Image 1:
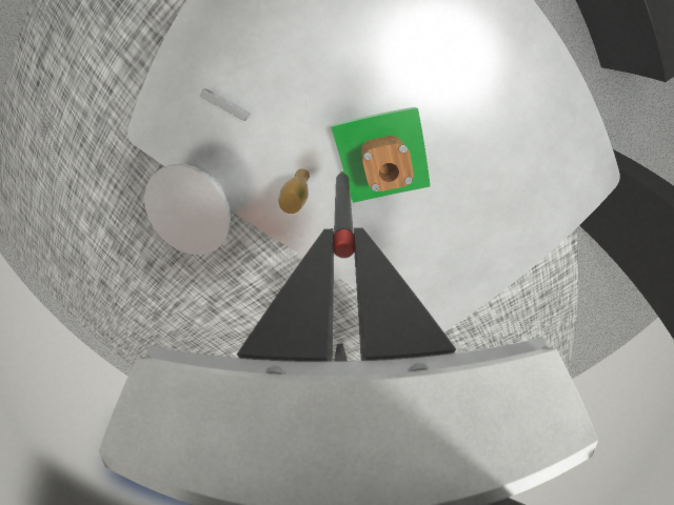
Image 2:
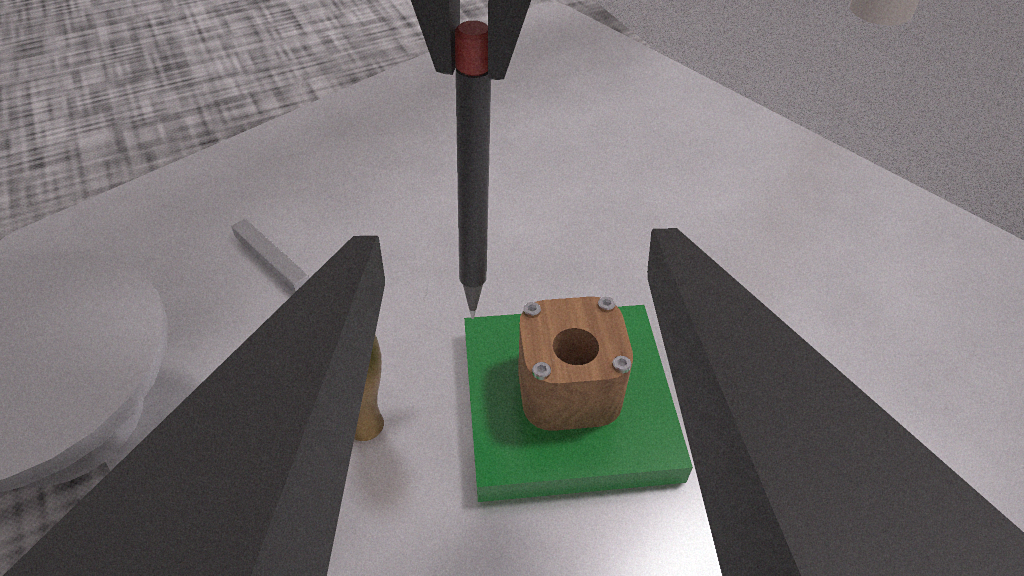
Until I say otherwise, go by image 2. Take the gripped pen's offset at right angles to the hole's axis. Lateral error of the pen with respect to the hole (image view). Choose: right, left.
Left
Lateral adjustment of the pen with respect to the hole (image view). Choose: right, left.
Right
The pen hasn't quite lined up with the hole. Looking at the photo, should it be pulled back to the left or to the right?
It should be pulled back to the right.
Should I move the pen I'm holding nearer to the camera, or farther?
I should move it nearer.
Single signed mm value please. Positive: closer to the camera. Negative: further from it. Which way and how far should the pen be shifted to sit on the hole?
7.7
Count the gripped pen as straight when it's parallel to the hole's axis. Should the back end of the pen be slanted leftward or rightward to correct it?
It should be slanted leftward.
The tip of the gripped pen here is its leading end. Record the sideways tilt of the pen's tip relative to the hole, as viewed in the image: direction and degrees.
Left, 2°
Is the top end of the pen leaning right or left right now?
Right
